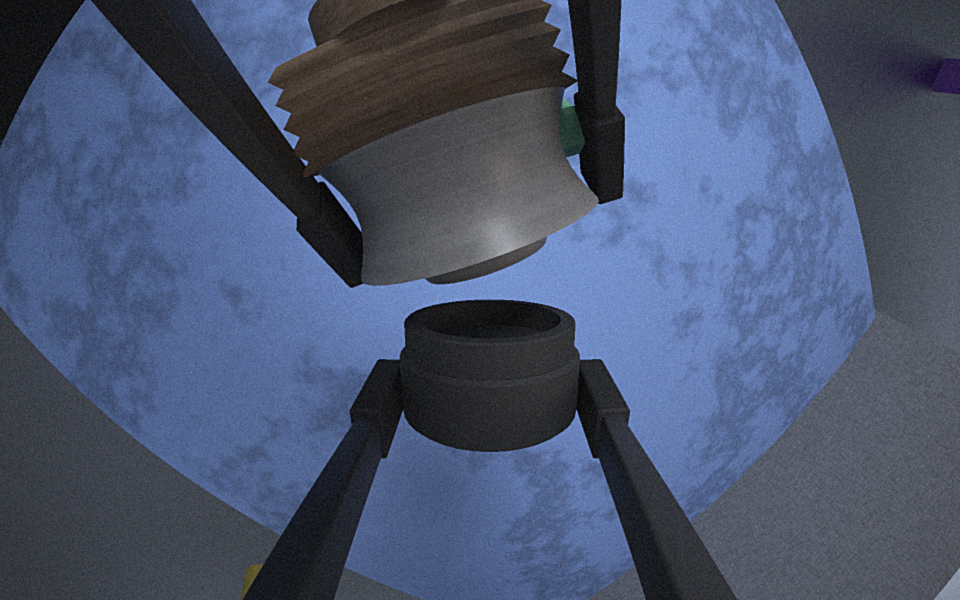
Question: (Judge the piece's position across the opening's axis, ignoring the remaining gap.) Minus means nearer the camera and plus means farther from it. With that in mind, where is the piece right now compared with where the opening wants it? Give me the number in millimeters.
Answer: +3.4 mm
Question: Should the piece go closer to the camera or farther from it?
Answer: Closer
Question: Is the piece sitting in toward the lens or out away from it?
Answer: out
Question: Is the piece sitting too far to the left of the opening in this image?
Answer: Yes
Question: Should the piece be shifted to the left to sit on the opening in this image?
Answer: No
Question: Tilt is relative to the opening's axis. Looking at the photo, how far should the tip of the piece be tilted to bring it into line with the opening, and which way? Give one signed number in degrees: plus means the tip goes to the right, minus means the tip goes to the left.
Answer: -18°
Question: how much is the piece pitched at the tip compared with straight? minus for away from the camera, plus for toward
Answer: -8°
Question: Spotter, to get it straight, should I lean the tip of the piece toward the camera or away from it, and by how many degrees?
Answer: Toward the camera, 8°
